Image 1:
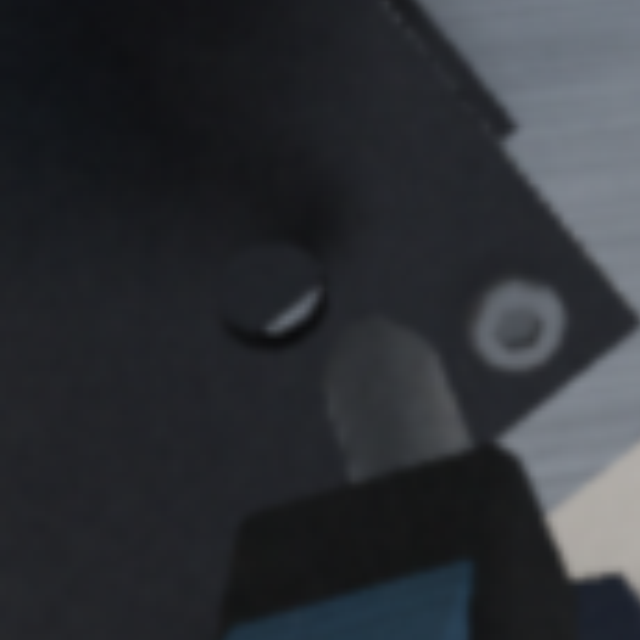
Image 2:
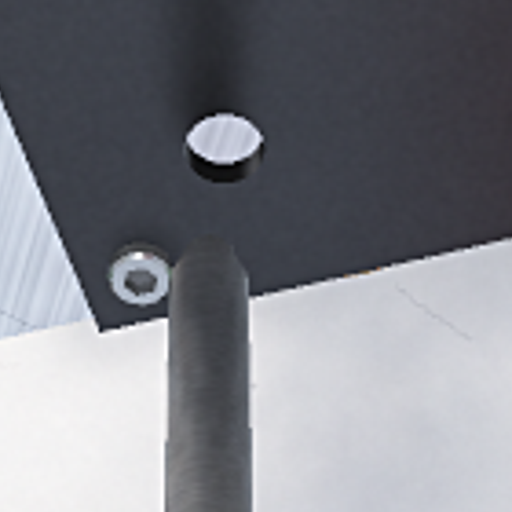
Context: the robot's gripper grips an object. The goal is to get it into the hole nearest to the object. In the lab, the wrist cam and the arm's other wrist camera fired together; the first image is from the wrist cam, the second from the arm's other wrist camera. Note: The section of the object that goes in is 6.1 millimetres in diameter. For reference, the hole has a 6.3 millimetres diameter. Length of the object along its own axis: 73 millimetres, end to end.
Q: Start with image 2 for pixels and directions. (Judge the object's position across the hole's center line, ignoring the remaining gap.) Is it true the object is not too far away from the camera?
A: No
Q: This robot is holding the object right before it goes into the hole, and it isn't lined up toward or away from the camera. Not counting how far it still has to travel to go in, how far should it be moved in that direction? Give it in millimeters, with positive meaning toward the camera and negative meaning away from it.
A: +3.7 mm
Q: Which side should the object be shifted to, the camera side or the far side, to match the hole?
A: The camera side, 3.7 mm.
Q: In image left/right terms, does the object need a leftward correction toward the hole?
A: No
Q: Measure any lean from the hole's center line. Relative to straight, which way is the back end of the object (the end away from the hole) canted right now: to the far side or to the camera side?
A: Camera side
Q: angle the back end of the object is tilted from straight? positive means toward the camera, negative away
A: +2°
